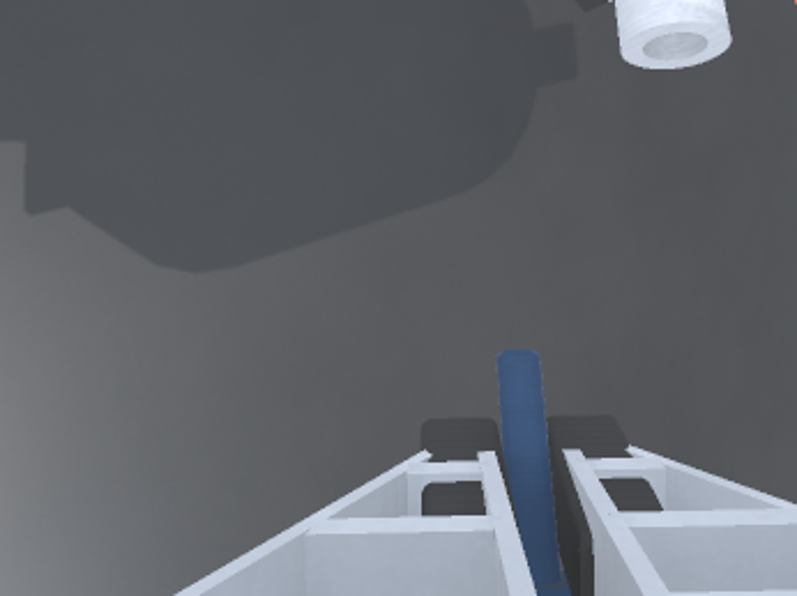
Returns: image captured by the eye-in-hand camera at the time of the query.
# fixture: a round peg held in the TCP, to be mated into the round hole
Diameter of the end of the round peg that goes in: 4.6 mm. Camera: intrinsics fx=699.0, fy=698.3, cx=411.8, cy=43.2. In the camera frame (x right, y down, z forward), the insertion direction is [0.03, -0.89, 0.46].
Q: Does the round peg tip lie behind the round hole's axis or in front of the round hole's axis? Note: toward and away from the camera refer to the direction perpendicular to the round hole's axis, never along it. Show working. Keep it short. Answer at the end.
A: Tip at (517, 350), round hole at (674, 46)
Gap along the axis ≈ 28.0 mm
Pushed straight in, it lands at (508, 105)
Its miss has a component of 46.3 px away from the viewer
Scale that way ≈ 3.6 px/mm
Offset = 46.3 / 3.6 = 12.9 mm
Answer: Behind
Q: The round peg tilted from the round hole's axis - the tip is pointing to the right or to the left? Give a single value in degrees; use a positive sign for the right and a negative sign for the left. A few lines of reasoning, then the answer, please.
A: Tip at (517, 350)
10 mm back along its center line: (526, 459)
If it were straight, that would be at (521, 459)
The difference has a component of 4.9 px to the right
At about 10.09 px/mm, that's 4.9 / 10.09 = 0.5 mm
Its rear end leans asin(0.5 / 10) = 3° that way, so its tip points to the left
Answer: -3
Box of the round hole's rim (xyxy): [642, 32, 708, 60]
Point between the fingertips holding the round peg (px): (519, 457)
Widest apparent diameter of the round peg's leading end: 33 px
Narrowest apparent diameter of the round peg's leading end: 2 px
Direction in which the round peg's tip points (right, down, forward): [-0.02, -0.89, 0.45]
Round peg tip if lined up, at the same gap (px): (721, 342)
